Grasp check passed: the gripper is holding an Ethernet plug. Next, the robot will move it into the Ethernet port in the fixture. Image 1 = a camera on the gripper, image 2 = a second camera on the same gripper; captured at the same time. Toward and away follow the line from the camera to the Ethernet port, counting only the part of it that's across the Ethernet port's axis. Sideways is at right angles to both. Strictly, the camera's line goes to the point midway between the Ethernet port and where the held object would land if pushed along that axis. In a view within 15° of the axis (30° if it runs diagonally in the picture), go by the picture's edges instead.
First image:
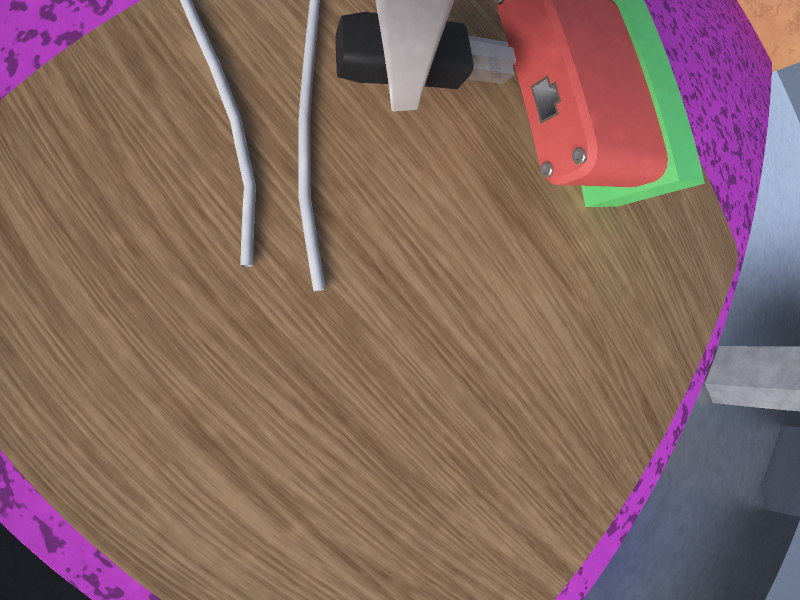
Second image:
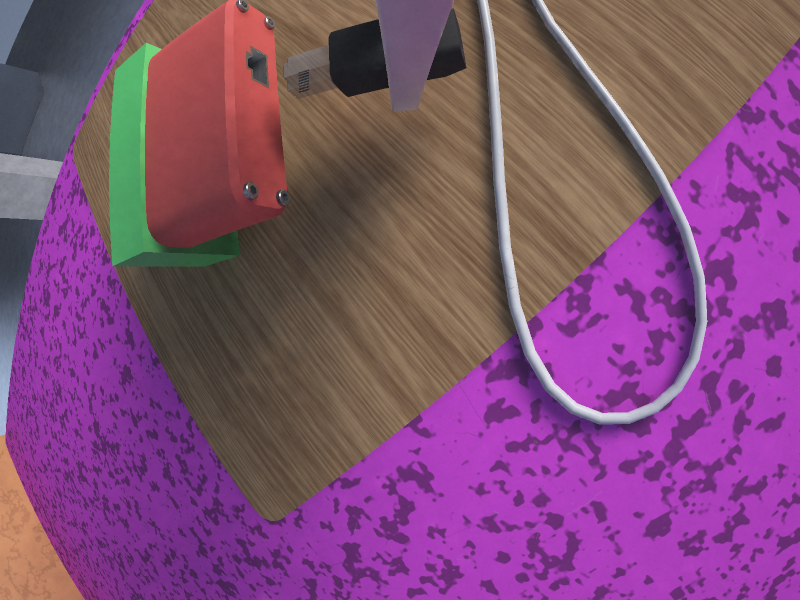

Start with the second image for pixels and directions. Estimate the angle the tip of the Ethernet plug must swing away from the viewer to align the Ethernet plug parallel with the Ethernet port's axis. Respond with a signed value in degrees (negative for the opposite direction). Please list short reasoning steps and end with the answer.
If it were straight, the Ethernet plug would be seen about 61° from end-on
It's seen about 65° from end-on
Its tail end leans 65 - 61 = 4° away from the viewer, so its tip points toward the viewer
Answer: 4

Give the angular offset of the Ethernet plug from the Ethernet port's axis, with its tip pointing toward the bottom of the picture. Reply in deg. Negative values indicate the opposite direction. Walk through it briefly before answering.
Tip at [292, 78]
30 mm back along its center line: [388, 52]
If it were straight, that would be at [382, 39]
The difference has a component of 14.6 px toward the bottom of the picture
At about 3.5 px/mm, that's 14.6 / 3.5 = 4.2 mm
Its tail end leans asin(4.2 / 30) = 8° that way, so its tip points toward the top of the picture
Answer: -8

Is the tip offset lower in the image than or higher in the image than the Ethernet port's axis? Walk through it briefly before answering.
Tip at [292, 78], Ethernet port at [259, 66]
Gap along the axis ≈ 12.4 mm
Pushed straight in, it lands at [260, 94]
Its miss has a component of 24.8 px toward the bottom of the picture
Scale that way ≈ 3.0 px/mm
Offset = 24.8 / 3.0 = 8.3 mm
Answer: Lower
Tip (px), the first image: [506, 63]
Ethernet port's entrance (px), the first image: [544, 99]
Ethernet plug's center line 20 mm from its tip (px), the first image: [445, 54]
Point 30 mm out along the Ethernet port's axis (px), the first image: [464, 88]
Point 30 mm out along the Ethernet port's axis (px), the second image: [339, 27]
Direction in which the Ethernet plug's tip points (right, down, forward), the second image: [-0.96, 0.08, 0.28]
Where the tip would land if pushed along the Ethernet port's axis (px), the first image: [536, 69]
